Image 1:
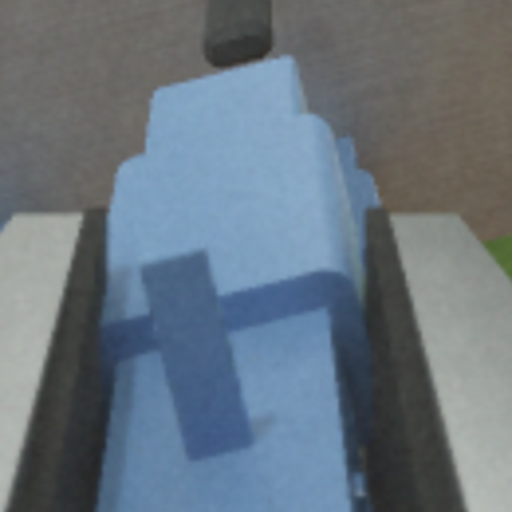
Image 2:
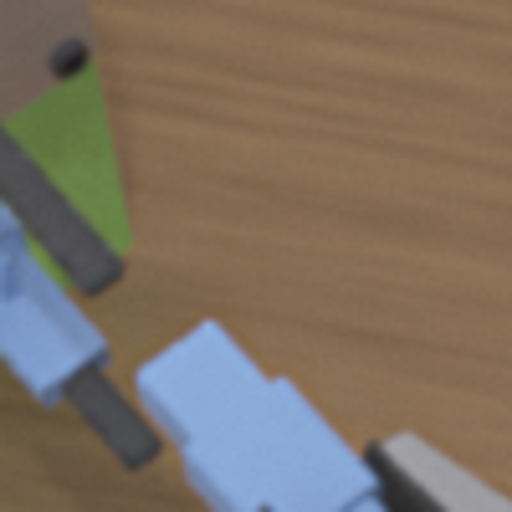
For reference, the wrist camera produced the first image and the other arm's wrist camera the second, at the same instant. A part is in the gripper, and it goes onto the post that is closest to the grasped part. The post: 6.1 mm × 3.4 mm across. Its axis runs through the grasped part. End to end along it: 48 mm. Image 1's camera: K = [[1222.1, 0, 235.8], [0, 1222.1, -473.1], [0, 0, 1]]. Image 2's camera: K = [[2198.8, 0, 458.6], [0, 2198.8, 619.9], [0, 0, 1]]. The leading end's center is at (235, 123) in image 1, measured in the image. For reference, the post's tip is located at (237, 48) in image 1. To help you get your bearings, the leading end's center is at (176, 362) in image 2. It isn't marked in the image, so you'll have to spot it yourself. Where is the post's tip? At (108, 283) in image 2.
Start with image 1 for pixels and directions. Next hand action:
It's lined up and straight, so guide it straight on.
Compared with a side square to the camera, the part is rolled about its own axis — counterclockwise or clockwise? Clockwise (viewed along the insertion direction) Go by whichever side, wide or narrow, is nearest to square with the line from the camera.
Counterclockwise
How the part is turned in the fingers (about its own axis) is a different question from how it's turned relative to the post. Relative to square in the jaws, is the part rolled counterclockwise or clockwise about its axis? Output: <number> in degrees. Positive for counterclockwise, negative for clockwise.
+14
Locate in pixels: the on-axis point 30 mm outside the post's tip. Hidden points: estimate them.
(238, 266)
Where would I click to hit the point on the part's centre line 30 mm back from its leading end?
(235, 429)
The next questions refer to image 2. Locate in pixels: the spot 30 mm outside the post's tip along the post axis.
(275, 470)
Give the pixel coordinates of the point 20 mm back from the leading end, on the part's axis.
(289, 489)
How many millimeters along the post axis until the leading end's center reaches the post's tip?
13 mm
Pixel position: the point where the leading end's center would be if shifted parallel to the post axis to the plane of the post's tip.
(107, 284)
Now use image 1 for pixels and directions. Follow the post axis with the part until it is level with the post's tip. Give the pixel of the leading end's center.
(236, 49)
